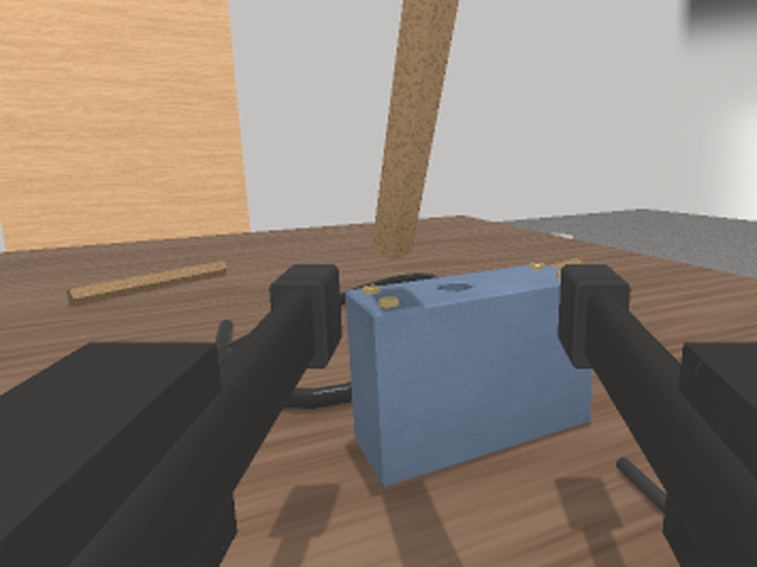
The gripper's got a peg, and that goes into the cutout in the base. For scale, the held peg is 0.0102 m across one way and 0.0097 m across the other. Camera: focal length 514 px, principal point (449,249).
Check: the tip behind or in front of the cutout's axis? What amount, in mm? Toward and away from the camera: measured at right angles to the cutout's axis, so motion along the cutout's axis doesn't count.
in front, 2.7 mm
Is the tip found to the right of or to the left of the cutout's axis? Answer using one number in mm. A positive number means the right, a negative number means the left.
-16.2
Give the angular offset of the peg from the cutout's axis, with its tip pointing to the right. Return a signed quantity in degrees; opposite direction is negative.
-11
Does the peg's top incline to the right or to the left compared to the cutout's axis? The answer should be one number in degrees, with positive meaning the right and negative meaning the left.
+11
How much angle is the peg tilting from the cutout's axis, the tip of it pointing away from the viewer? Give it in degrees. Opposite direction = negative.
+28
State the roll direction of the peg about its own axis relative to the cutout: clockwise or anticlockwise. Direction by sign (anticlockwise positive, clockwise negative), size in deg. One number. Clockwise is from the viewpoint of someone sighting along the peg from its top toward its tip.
0
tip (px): (391,247)
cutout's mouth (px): (455,286)
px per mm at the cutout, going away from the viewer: 1.0
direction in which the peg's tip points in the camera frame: [-0.19, 0.78, 0.60]
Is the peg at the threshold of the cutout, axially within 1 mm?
no
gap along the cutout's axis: 11.6 mm
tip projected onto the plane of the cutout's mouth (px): (393,291)
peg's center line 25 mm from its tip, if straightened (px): (386,148)
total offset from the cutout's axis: 16.4 mm
